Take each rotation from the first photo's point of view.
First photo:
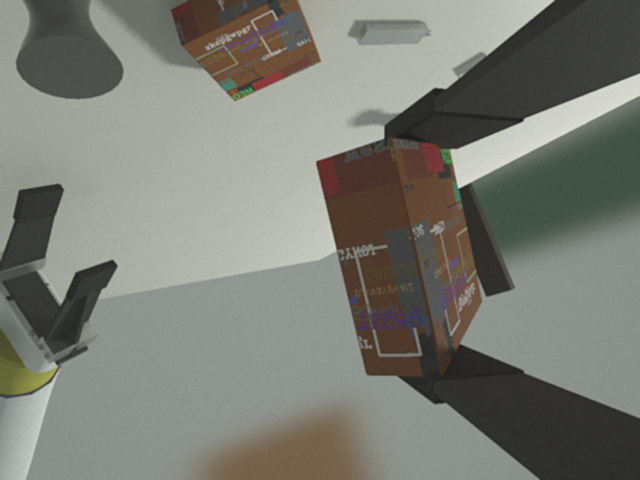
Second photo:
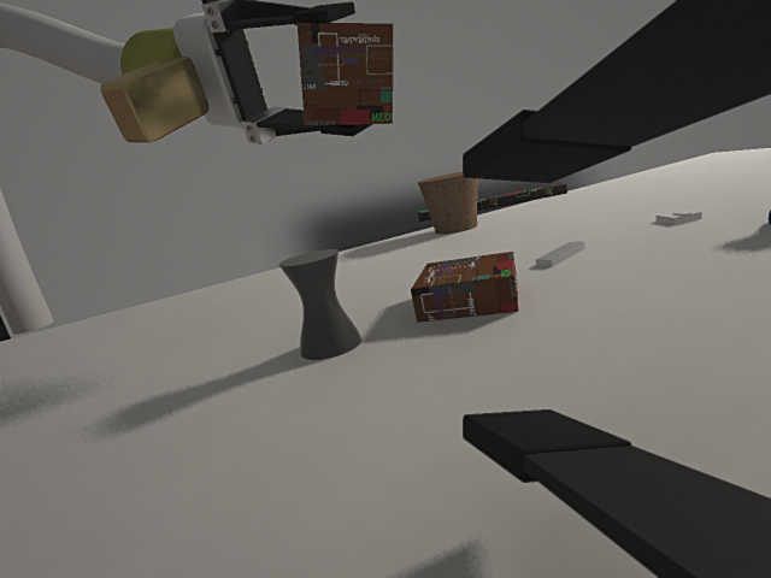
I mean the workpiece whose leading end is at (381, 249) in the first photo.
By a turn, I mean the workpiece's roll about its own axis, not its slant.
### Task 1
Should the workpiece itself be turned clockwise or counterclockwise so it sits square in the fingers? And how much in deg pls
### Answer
Clockwise, 11 degrees
